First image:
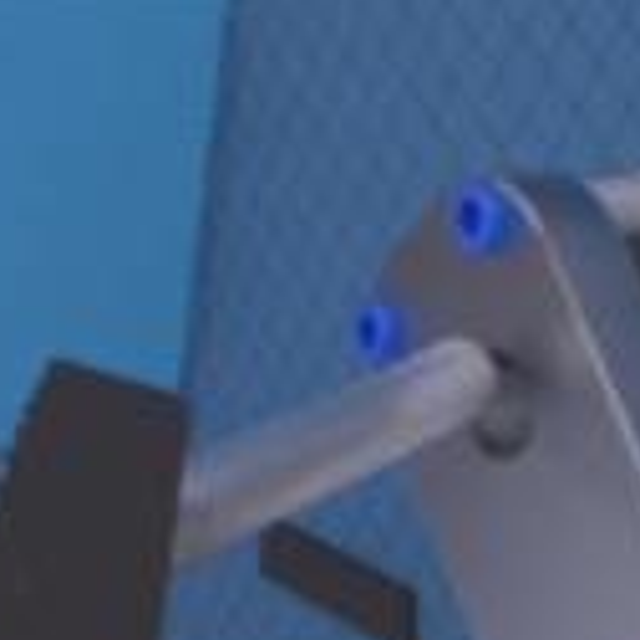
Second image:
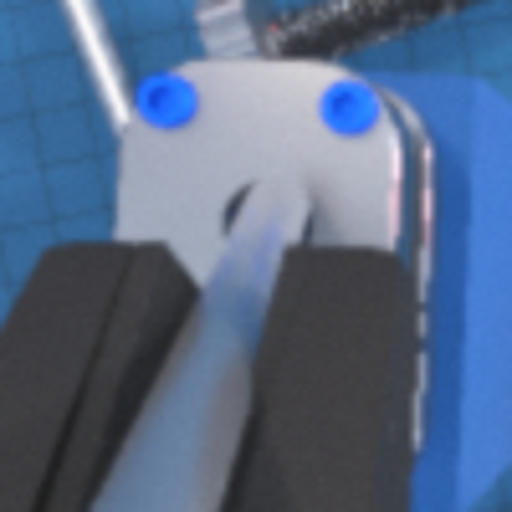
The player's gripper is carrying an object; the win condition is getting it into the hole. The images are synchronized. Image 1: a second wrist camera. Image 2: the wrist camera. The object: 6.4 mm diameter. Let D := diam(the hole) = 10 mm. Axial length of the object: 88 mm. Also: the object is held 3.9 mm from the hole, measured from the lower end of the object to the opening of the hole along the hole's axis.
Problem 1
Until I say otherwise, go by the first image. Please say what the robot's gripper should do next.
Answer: Tilt the object's tail end 11° toward the top of the picture and 18° to the far side, pivoting on its tip. Shift the object 2.8 mm toward the bottom of the picture and 1.5 mm to the far side. Then push it straight in.
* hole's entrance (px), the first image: (497, 405)
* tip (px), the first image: (463, 377)
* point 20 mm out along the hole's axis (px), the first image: (283, 443)
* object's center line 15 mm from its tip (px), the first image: (349, 433)
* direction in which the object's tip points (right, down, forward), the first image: [0.42, -0.28, 0.86]
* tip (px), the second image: (277, 205)
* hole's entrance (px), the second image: (267, 224)
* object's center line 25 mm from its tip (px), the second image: (249, 277)
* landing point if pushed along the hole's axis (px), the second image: (289, 206)
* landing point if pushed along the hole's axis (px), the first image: (502, 370)
